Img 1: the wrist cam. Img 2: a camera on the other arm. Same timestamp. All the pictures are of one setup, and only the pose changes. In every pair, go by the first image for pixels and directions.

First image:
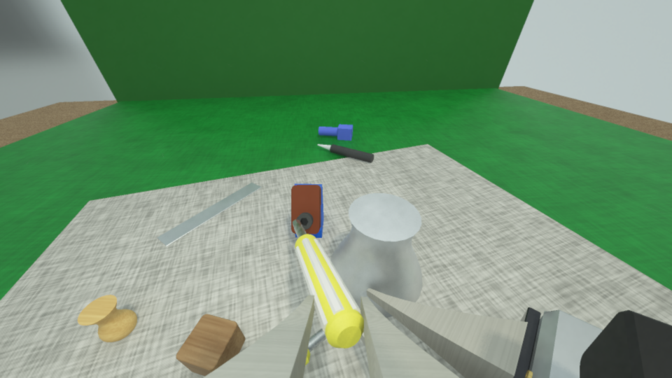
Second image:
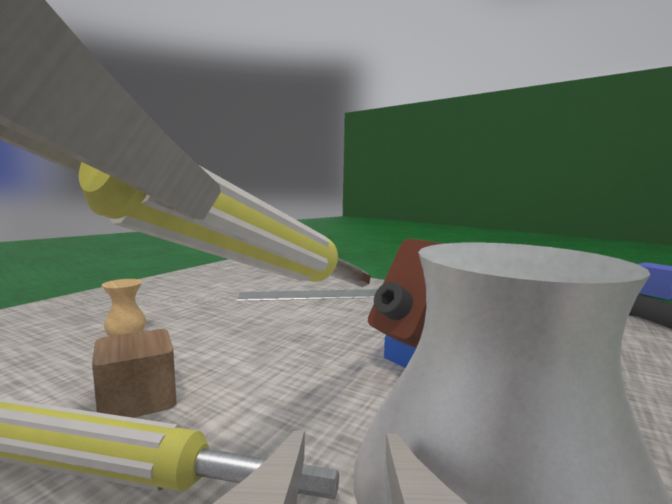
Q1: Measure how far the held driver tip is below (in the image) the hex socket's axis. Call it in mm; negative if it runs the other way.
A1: -1.7

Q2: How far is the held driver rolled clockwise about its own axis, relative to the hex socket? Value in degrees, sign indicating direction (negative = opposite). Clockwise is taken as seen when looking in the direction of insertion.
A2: 19

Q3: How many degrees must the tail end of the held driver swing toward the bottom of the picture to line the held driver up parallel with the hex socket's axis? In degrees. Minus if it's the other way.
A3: -10
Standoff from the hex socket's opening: 12.9 mm

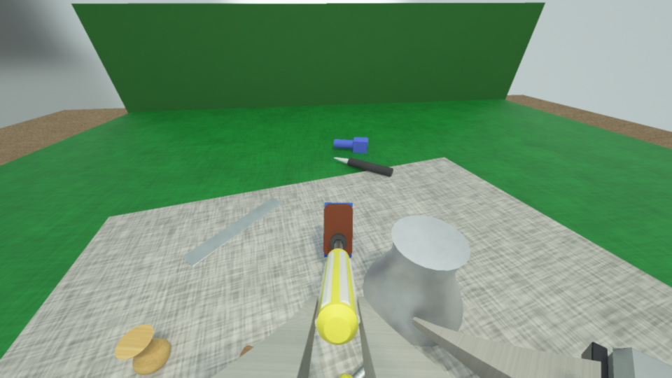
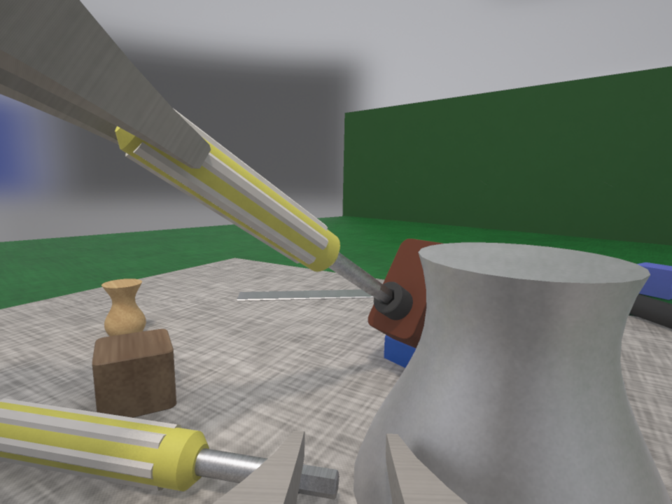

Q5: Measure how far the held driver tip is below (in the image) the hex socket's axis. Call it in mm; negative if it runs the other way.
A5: 0.0

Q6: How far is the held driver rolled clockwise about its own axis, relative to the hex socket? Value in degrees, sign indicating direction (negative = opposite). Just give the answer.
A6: 0

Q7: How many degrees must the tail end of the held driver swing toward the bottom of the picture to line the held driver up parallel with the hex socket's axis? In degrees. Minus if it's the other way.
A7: 0
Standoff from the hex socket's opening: 0.2 mm

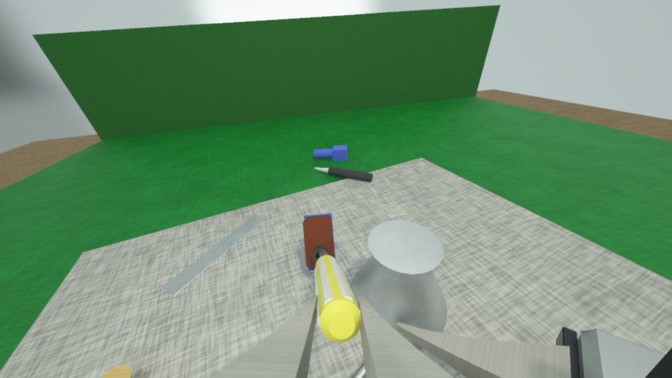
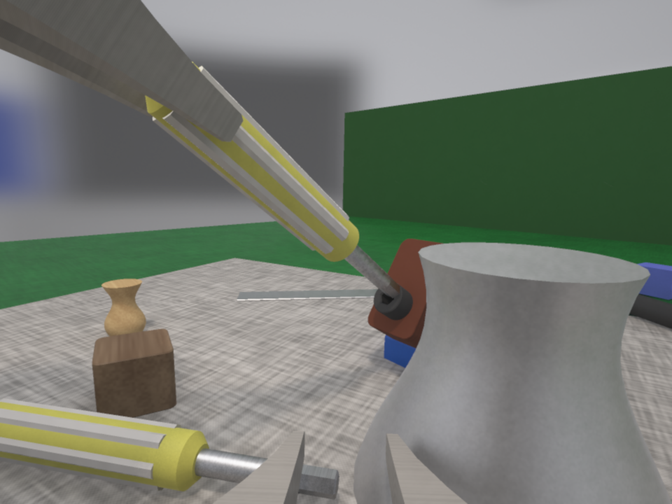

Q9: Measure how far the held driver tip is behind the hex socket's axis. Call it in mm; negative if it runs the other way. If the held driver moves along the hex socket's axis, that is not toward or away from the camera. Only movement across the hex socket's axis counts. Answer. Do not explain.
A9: -3.6

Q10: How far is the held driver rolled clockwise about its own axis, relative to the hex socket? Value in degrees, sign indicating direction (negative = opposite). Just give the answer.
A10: 7

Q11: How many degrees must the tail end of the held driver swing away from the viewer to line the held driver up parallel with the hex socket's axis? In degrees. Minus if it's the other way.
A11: 4
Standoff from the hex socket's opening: 1.3 mm
